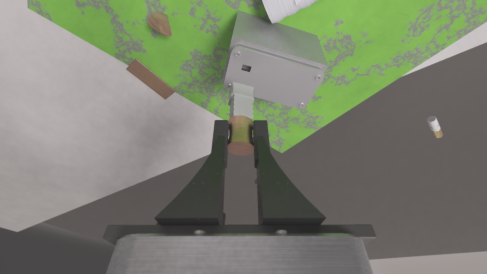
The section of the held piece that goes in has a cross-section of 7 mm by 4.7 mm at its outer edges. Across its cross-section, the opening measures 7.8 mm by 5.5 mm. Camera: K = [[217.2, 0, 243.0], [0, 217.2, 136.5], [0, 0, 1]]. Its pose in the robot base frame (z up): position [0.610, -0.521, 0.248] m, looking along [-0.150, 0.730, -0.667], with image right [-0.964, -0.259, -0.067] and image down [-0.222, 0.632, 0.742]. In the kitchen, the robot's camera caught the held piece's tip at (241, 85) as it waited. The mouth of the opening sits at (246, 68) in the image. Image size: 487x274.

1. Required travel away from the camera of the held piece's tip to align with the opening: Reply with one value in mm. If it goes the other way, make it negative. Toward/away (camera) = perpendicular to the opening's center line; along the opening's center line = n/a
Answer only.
-0.9
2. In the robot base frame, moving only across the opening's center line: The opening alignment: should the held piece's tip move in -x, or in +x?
-x
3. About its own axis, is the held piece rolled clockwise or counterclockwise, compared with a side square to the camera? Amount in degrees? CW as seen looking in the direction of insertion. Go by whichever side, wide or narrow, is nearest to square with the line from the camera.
Hard to tell from this view: somewhere between 43° clockwise and 10° clockwise. I'd look again from closer, or from another side.
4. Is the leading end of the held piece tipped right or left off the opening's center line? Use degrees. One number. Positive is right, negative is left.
-4
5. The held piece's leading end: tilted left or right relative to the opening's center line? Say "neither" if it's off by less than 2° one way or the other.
Left
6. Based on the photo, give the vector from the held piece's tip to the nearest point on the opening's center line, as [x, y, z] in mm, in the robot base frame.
[-2.6, -1.3, 0.0]
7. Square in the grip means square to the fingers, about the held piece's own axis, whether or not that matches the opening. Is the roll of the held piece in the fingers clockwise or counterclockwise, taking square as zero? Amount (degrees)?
Unclear from this view: probably between 24° clockwise and 9° counterclockwise. A closer look or another angle would help.
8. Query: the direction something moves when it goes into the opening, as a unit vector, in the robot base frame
[0.00, 0.00, -1.00]
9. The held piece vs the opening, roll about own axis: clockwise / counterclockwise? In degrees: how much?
Can't tell exactly from this view: probably between 9° clockwise and 24° counterclockwise. A closer look or another angle would help.
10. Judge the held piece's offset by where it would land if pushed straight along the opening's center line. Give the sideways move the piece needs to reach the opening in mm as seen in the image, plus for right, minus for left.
+2.8 mm
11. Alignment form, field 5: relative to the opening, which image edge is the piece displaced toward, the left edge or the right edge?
Left edge
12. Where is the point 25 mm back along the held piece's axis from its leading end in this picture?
(240, 106)
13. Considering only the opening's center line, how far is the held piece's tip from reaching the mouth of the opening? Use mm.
24.9 mm
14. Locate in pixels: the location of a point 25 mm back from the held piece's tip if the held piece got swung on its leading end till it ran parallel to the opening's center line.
(238, 105)
